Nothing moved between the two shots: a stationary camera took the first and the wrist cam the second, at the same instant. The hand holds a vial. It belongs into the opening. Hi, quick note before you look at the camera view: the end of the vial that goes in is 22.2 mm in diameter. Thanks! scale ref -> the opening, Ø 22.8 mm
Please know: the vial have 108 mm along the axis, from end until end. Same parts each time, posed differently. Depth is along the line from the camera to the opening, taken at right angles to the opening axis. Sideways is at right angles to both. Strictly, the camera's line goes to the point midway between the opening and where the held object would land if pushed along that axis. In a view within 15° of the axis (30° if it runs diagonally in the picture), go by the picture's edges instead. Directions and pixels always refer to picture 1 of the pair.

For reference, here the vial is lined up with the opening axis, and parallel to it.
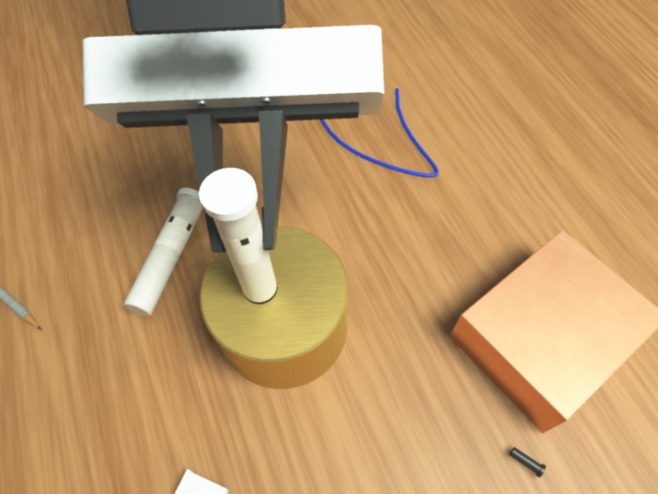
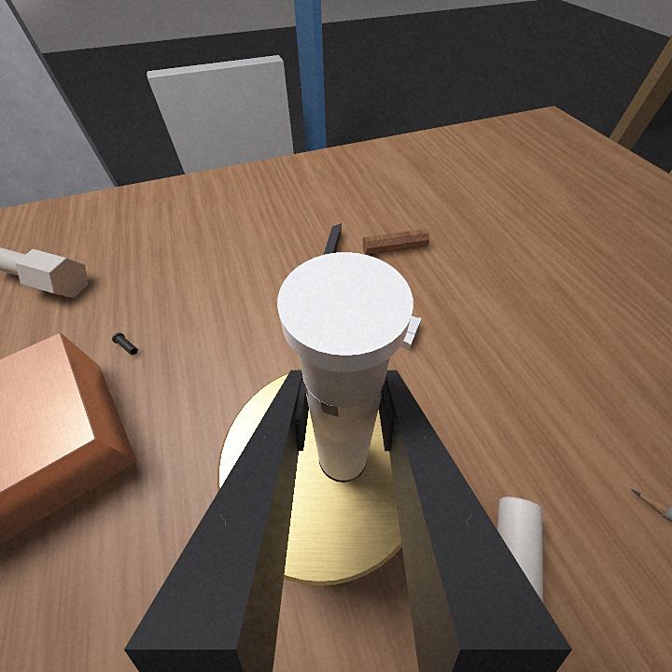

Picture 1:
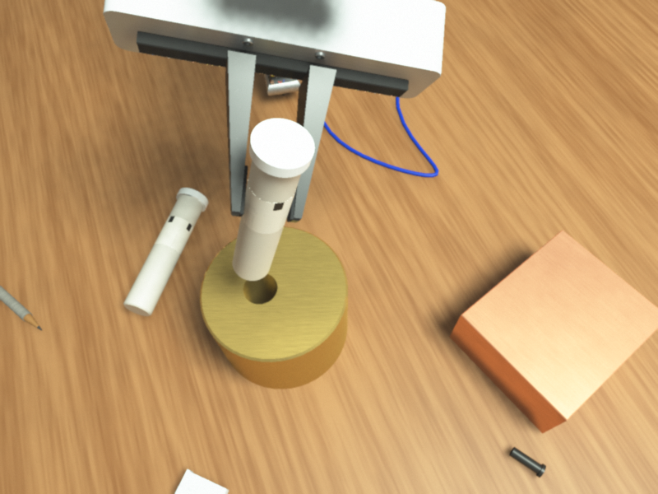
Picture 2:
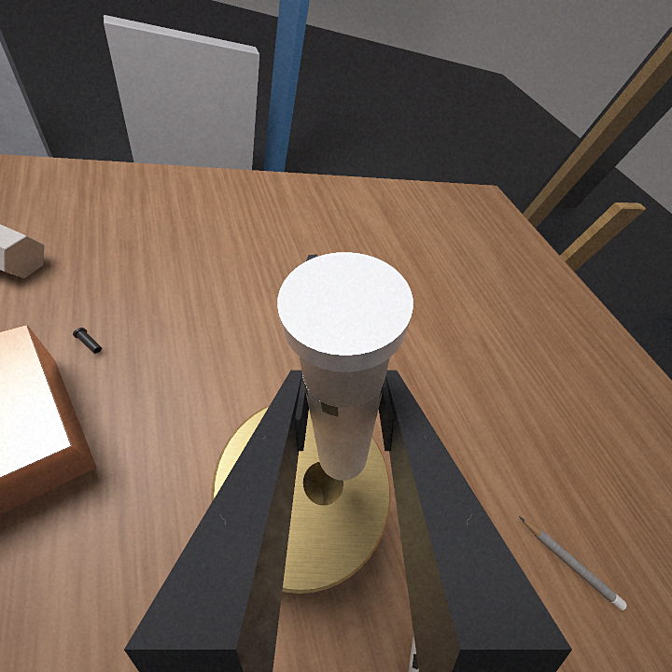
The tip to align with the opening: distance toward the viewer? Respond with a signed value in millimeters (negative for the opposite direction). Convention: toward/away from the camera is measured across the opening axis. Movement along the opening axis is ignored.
-3.4
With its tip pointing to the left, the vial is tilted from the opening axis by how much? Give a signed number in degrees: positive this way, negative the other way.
15
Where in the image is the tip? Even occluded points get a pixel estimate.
[251, 264]
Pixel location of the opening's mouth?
[260, 288]

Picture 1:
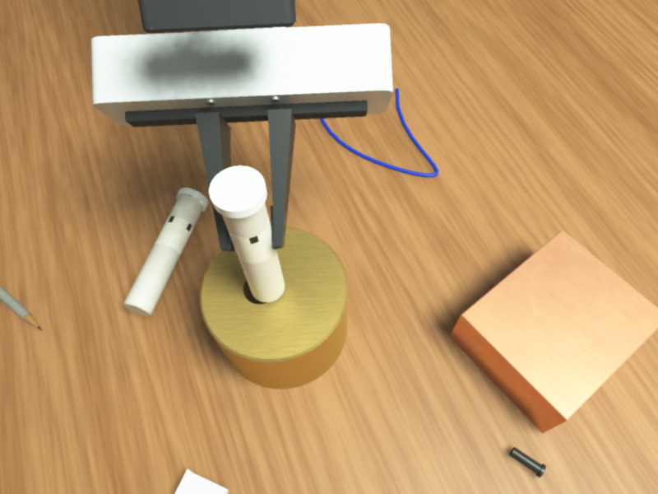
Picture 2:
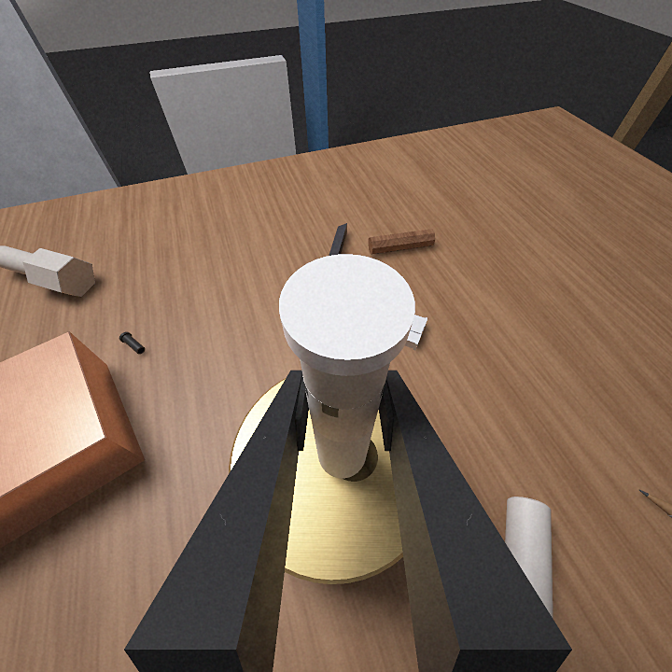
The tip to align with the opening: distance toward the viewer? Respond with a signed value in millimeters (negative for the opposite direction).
-2.1
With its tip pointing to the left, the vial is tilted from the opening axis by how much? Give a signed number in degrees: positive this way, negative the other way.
0
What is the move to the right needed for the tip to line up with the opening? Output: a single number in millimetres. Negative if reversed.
-5.0
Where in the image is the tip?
[268, 287]
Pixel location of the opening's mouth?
[260, 288]

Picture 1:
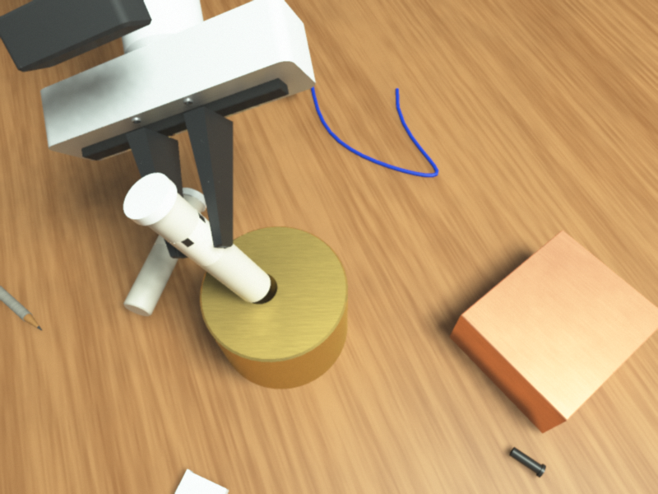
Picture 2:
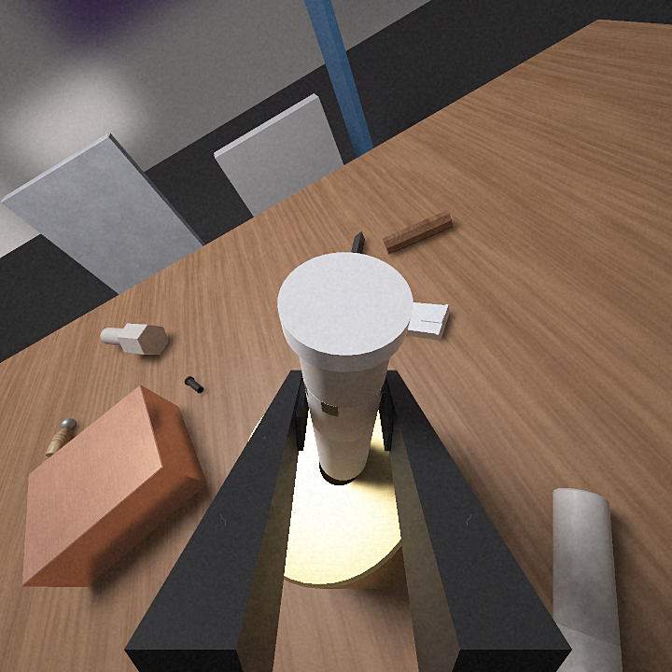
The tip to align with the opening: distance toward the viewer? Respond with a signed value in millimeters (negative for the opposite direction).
0.0
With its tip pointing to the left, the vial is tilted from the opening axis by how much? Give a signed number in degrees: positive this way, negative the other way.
-19
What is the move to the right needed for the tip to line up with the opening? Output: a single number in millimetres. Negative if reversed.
2.5
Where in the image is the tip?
[255, 287]
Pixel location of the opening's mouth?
[260, 288]

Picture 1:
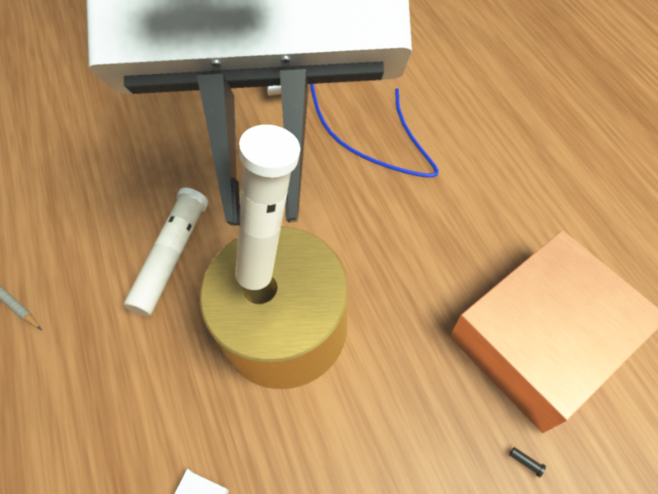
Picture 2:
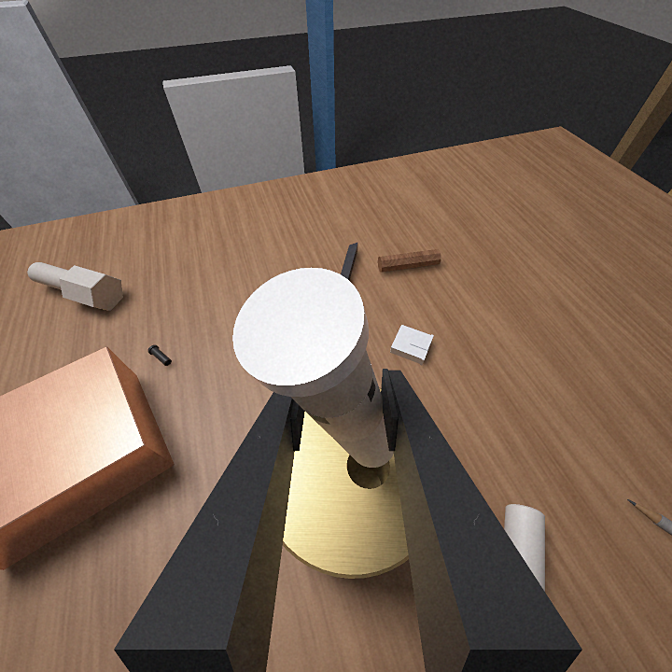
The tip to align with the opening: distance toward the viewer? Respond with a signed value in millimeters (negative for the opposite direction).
-3.1
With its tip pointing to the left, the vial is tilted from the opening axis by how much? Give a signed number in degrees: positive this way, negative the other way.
13
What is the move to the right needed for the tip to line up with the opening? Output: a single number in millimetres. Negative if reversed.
1.3
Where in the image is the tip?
[253, 275]
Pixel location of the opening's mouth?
[260, 288]
